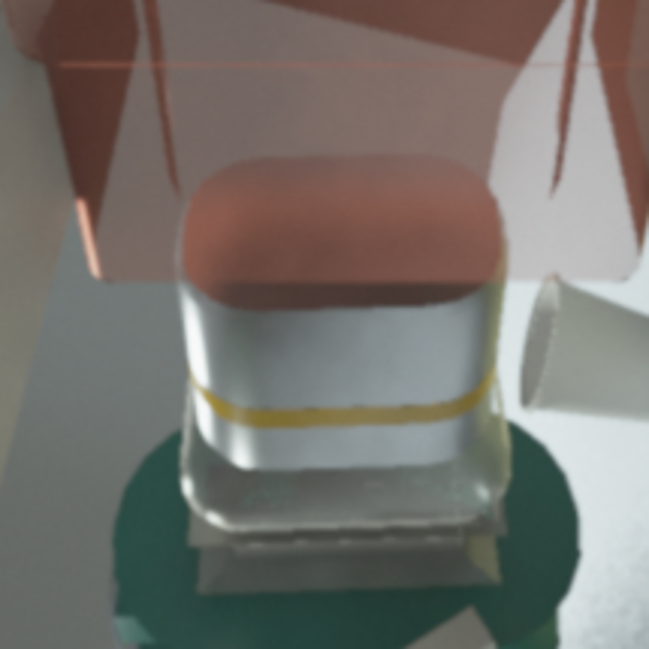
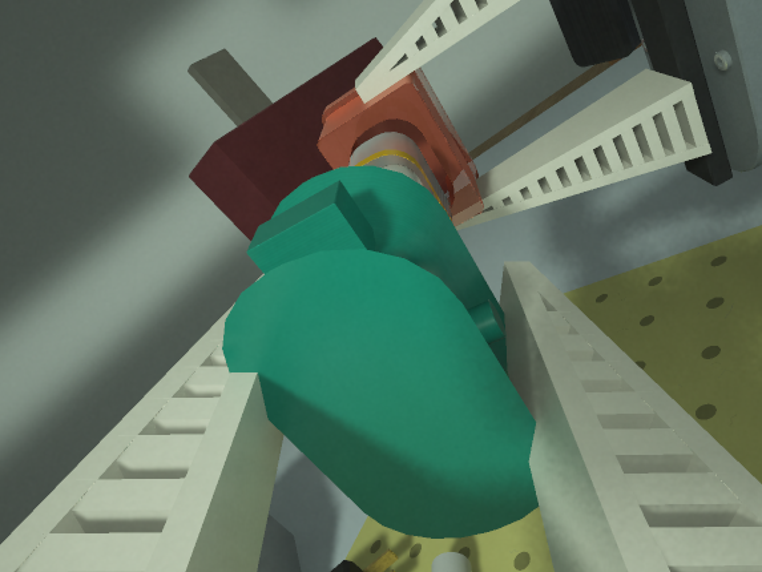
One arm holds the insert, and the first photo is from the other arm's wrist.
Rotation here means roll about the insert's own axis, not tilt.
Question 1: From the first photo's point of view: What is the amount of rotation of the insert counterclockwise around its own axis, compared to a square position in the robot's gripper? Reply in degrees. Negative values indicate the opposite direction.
-28.9
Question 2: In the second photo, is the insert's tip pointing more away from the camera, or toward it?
Away
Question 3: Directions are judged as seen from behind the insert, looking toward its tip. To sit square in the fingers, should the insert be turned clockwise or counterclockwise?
Clockwise
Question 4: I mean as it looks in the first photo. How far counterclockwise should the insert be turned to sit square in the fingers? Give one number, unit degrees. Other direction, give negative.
+28.9
